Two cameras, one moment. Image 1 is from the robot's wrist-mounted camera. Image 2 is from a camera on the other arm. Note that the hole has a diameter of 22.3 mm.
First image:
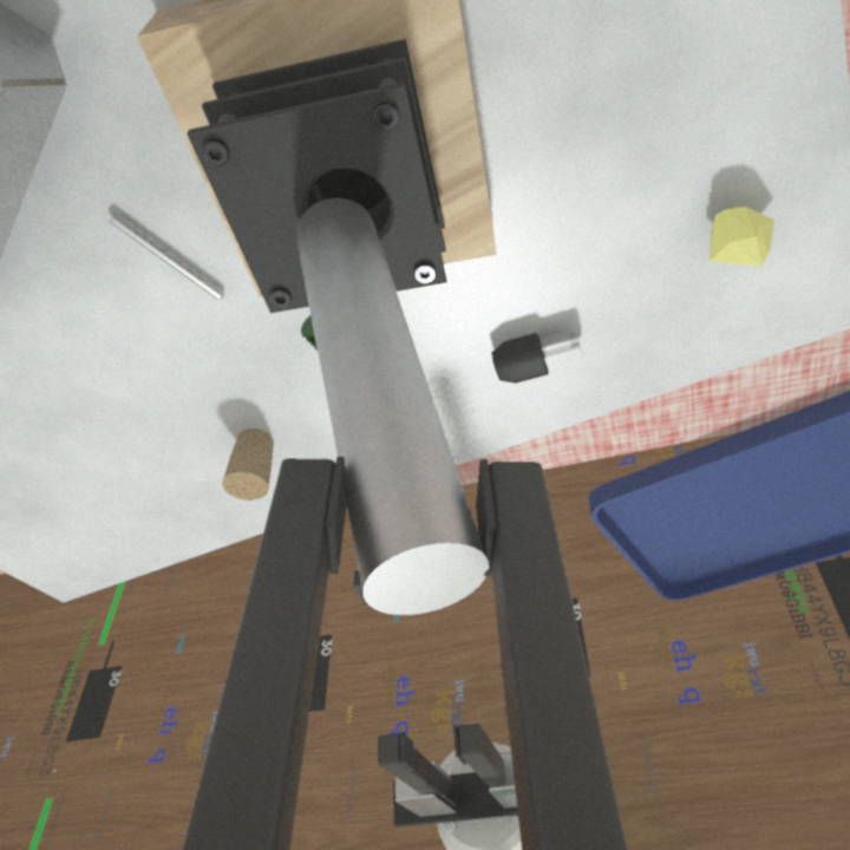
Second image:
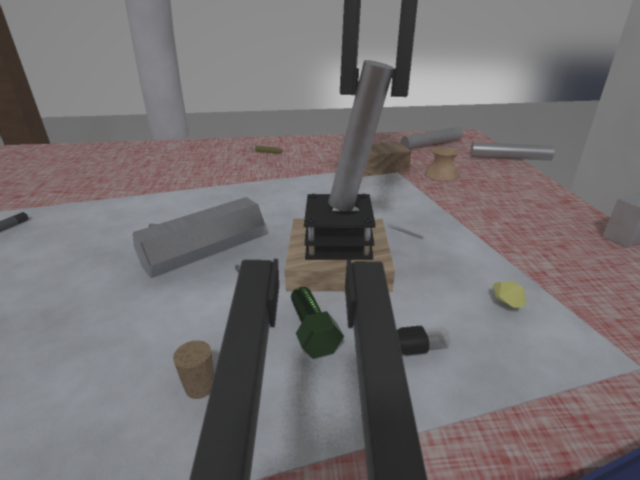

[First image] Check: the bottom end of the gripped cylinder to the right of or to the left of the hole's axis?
Left
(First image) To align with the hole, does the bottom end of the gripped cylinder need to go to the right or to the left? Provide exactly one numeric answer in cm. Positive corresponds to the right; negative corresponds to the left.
0.2
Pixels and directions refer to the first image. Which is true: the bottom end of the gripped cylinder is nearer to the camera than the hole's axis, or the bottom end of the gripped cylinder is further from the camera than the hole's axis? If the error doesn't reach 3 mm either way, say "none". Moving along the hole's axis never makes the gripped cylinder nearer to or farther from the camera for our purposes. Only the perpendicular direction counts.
Further
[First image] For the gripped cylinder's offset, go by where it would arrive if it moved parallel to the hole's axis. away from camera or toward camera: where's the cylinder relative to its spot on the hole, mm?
away from camera, 5 mm
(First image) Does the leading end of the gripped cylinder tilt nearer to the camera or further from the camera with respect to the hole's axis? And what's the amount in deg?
Further, 3°
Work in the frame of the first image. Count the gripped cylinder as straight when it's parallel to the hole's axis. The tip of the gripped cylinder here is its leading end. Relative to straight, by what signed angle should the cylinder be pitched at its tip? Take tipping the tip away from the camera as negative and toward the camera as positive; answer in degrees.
+3°
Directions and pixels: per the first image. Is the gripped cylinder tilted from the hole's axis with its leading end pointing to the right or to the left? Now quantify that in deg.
Left, 12°
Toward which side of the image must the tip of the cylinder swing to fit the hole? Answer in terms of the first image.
Right
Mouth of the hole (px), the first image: [348, 210]
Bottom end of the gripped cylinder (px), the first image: [336, 234]
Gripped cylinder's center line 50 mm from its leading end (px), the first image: [367, 355]
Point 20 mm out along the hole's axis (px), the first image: [342, 252]
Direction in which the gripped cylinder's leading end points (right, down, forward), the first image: [-0.22, -0.71, 0.67]
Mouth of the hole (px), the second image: [345, 208]
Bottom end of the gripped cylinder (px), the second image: [341, 204]
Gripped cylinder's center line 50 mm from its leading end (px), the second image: [357, 145]
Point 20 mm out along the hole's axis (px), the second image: [346, 185]
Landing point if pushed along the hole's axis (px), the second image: [341, 210]
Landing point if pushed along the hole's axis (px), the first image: [337, 224]
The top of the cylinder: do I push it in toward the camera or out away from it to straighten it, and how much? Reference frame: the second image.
Out away from the camera, 2 degrees
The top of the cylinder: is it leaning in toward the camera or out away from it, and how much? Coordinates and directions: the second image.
In toward the camera, 2 degrees
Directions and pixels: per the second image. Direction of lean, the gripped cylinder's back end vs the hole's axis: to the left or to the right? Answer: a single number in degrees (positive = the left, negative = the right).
-13
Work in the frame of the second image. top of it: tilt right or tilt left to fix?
left
